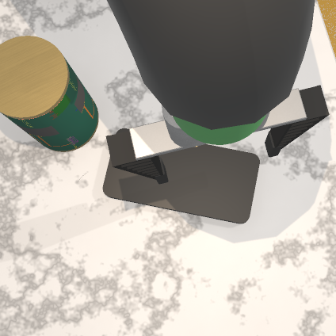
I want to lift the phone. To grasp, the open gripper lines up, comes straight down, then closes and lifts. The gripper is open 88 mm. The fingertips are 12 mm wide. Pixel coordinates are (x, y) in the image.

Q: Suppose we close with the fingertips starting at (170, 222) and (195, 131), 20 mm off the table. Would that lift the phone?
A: No
